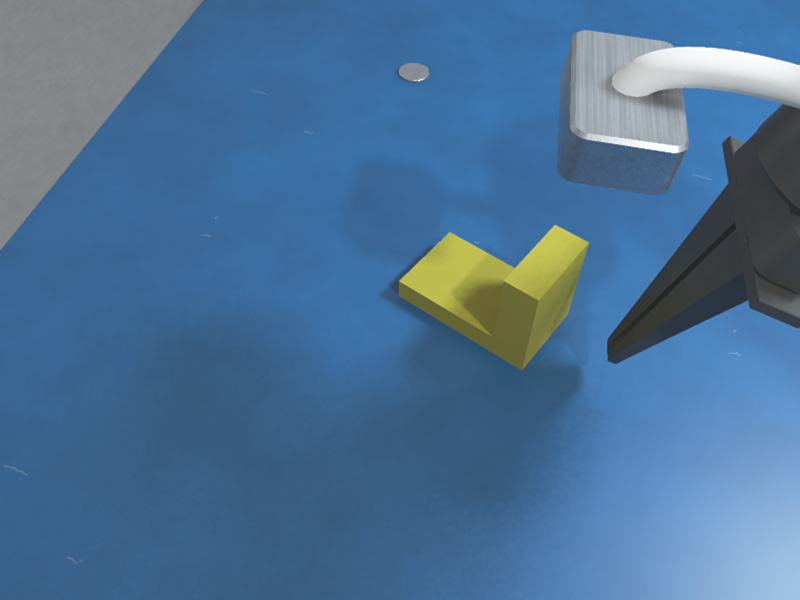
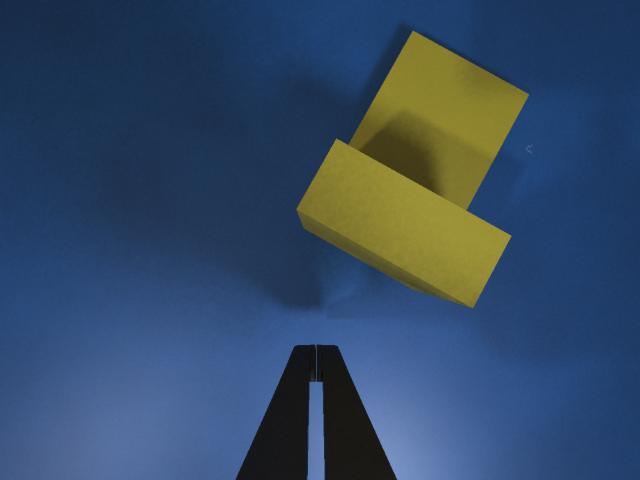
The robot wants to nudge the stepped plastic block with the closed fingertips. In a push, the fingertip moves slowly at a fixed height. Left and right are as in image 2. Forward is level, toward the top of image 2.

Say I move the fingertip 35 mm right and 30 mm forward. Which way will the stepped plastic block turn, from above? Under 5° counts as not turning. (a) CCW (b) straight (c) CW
a
